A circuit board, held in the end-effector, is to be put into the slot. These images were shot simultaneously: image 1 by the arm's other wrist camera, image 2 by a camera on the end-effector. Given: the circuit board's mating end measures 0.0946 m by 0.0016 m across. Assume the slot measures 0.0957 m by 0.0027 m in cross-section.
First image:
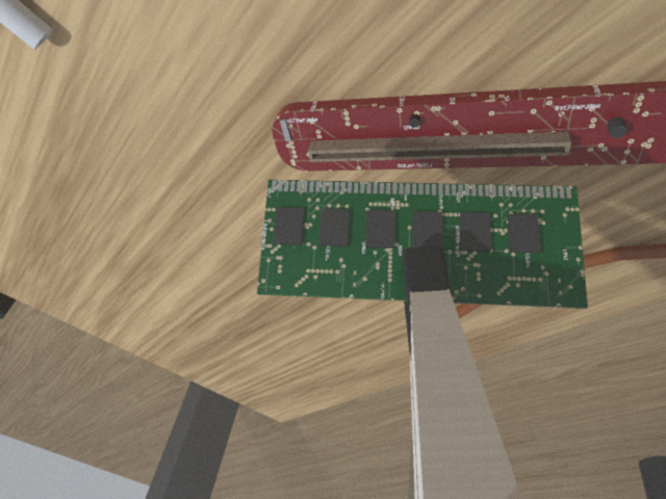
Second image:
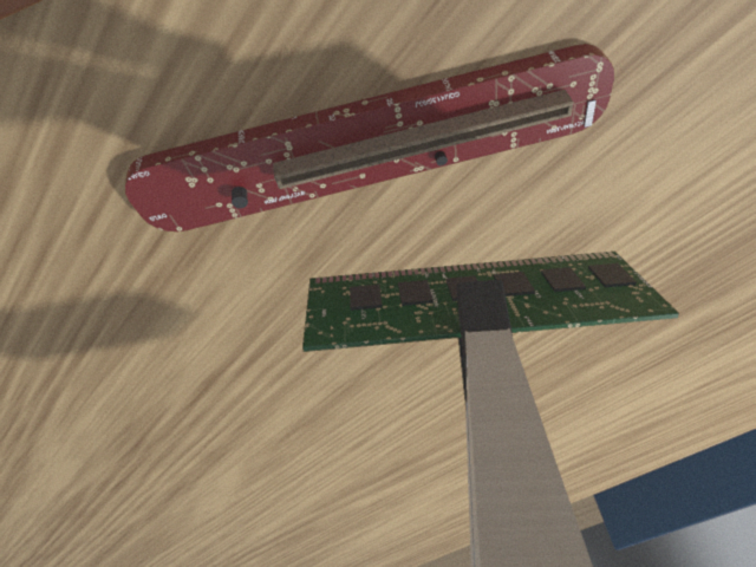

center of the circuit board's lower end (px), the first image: (418, 183)
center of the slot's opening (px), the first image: (431, 153)
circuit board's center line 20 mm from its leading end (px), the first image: (417, 244)
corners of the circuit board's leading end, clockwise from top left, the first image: (275, 179), (568, 185), (566, 188), (276, 181)
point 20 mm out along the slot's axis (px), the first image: (429, 187)
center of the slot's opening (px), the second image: (423, 146)
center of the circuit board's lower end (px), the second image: (462, 266)
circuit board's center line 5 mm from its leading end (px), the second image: (466, 273)
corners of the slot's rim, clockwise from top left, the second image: (283, 178), (564, 107), (563, 114), (286, 184)
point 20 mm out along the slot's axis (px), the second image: (438, 188)
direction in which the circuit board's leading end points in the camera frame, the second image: [-0.06, -0.49, 0.87]
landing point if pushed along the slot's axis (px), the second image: (434, 184)
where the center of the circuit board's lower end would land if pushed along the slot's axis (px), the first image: (424, 114)
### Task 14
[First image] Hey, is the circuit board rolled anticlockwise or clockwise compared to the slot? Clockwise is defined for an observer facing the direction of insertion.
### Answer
clockwise
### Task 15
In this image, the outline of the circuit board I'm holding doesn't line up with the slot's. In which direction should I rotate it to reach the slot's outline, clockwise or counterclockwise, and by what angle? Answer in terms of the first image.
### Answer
Counterclockwise, 8°.
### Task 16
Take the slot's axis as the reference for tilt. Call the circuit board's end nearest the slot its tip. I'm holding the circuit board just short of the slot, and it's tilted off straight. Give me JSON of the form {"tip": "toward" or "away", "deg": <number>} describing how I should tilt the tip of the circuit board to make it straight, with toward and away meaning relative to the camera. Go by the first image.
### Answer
{"tip": "away", "deg": 24}
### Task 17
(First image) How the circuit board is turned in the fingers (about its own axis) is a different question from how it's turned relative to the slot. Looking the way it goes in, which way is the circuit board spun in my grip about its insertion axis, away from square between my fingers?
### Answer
Clockwise
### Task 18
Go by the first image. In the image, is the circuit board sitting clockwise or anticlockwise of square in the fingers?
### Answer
clockwise
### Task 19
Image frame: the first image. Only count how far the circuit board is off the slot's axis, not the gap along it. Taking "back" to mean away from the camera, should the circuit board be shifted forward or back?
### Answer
back
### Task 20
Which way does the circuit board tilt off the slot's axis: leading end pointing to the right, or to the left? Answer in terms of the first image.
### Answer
left
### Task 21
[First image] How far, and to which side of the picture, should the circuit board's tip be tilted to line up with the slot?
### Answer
4° to the right
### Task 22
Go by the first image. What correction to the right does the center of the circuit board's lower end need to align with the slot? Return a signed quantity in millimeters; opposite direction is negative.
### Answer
3.6
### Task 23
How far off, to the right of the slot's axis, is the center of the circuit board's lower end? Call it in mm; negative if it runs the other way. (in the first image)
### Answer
-3.6
